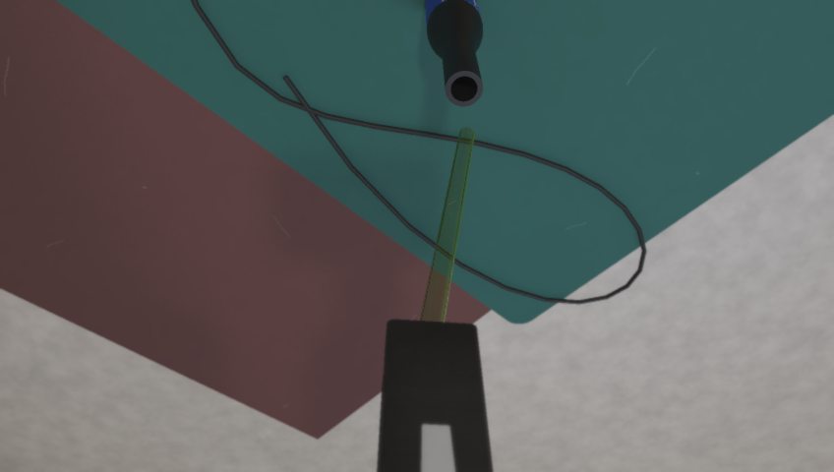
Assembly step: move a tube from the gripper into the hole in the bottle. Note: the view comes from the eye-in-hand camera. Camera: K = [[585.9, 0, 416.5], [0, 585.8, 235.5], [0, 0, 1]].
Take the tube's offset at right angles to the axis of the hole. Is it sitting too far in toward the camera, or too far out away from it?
Too far out away from it
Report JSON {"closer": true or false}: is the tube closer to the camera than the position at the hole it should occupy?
{"closer": false}
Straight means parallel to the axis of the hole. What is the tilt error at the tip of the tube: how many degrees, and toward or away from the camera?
3° away from the camera
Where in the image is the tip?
(466, 134)
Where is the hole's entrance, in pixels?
(464, 89)
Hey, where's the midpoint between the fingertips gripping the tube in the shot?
(426, 362)
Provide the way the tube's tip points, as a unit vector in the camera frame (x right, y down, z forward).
[0.15, -0.58, 0.80]
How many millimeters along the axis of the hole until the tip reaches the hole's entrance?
21.5 mm
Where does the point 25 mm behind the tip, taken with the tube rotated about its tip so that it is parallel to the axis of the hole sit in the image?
(473, 178)
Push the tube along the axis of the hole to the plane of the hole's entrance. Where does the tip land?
(462, 103)
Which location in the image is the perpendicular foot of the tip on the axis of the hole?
(468, 118)
